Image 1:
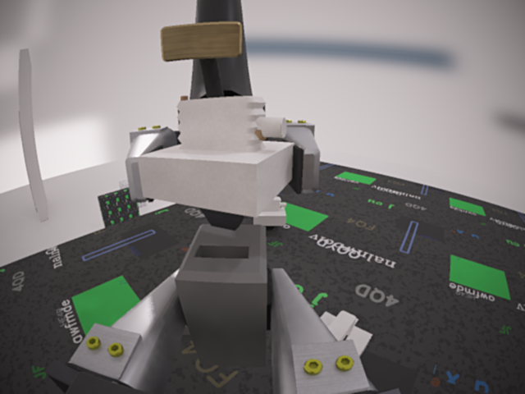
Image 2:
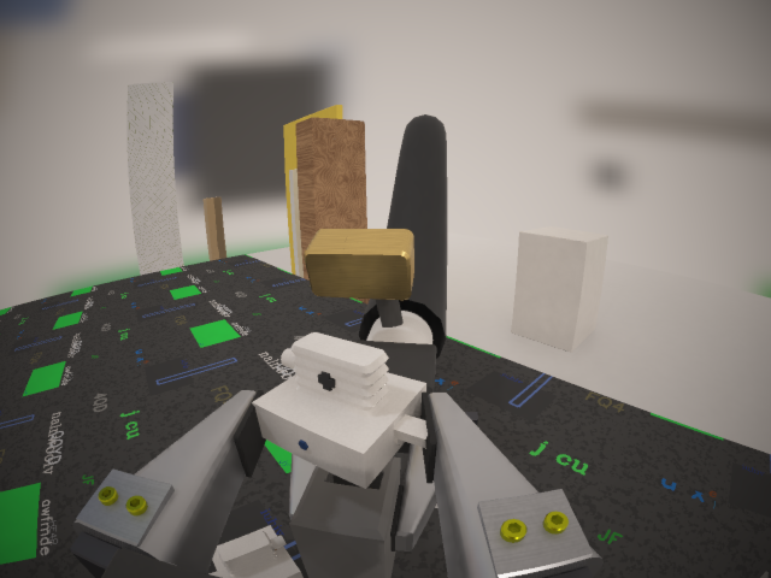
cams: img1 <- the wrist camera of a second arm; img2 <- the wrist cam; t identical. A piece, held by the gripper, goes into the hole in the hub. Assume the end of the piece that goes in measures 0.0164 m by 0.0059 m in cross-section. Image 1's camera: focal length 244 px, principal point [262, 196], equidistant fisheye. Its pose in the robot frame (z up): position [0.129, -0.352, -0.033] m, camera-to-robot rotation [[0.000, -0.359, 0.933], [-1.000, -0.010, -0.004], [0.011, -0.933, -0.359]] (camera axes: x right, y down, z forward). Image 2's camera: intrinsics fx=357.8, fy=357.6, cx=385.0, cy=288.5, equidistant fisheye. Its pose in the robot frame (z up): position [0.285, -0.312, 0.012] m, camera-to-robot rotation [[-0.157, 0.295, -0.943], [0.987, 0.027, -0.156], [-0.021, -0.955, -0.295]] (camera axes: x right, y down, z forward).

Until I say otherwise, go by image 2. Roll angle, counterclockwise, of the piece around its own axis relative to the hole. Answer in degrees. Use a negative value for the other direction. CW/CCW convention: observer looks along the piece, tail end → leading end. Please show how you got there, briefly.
Across its leading end, its midline runs from [335, 456] to [359, 466]
Matched to the hole, that would run from [333, 459] to [361, 463]
So it's rolled about 21° clockwise
Answer: -21

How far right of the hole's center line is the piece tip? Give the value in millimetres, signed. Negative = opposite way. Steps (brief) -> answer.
Leading end at [347, 461], hole at [354, 476]
Gap along the axis ≈ 9.2 mm
Pushed straight in, it lands at [349, 479]
Its miss has a component of 5.5 px left
Scale that way ≈ 2.93 px/mm
Offset = 5.5 / 2.93 = 1.9 mm
Answer: -1.9

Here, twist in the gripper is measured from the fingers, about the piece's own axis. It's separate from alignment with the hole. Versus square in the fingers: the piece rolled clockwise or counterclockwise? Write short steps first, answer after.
Across its leading end, its midline runs from [335, 456] to [359, 466]
Square in the fingers, that would run from [333, 461] to [361, 461]
So it's rolled about 30° clockwise
Answer: clockwise

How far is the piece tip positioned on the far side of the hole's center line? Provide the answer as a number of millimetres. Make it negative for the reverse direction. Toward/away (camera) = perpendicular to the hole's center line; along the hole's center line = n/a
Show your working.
Image 2: leading end at [347, 461], hole at [354, 476]
Image 1: leading end at [225, 226], hole at [222, 251]
Let g be the gap along the axis, d the offset away from image 2's camera, and s the offset to the right in image 2
s ≈ -1.9 mm
In image 2 it looks 5.3 mm out along the axis: 0.68 g + 0.73 d + 0.01 s = 5.3
In image 1 it looks 8.4 mm out along the axis: 0.84 g - 0.54 d - 0.06 s = 8.4
Solving: g = 9.1 mm, d = -1.2 mm
Answer: -1.2

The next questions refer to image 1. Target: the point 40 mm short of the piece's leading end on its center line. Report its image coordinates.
[219, 105]

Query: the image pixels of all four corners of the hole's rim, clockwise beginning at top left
[199, 244], [249, 245], [247, 258], [194, 256]

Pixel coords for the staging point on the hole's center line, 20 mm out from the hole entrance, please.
[217, 198]

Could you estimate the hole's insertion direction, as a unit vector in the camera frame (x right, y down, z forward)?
[0.00, 0.93, 0.36]

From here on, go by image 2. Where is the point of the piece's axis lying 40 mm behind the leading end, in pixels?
[337, 355]

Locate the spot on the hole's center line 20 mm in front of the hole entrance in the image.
[350, 434]

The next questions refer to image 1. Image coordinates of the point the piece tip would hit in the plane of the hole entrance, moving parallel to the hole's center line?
[226, 248]
